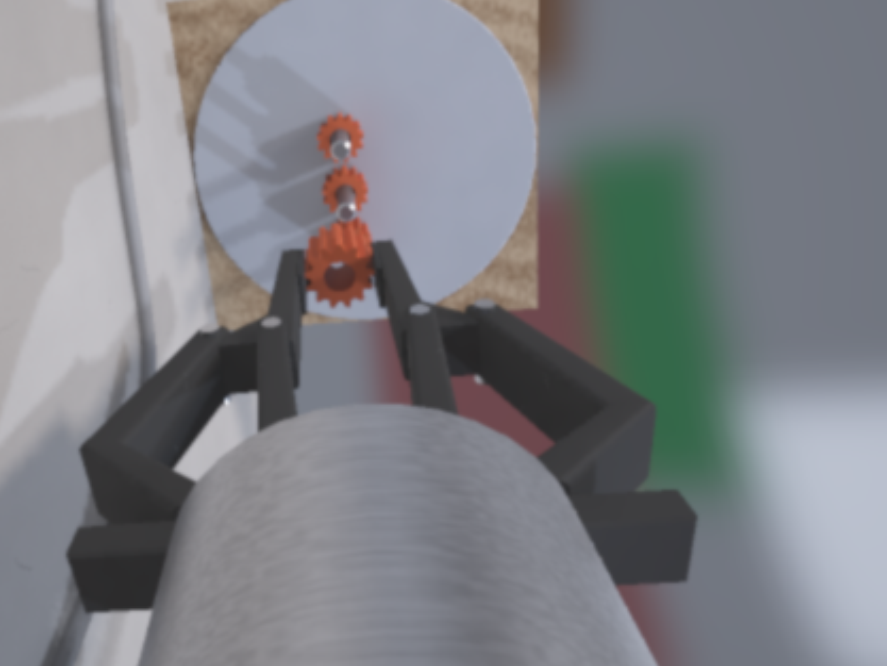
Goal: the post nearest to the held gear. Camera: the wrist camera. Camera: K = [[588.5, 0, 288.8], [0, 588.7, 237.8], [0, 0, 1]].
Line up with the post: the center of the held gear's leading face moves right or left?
Right
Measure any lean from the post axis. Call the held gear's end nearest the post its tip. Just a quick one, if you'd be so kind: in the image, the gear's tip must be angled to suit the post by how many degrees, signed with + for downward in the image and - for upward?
+4°
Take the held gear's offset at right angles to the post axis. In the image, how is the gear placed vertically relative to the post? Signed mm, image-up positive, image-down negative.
-3.1 mm
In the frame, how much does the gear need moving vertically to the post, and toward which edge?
3.1 mm, toward the top edge
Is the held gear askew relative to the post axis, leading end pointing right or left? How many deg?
Left, 3°
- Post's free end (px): [346, 213]
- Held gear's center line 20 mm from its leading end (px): [339, 277]
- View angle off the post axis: 14°
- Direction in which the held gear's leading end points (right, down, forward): [0.03, -0.35, 0.93]
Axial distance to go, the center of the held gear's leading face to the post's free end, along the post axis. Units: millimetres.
Hard to tell when looking along the axis: about 40 to 66 mm. A look from the side would settle it.
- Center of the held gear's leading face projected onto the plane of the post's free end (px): [337, 220]
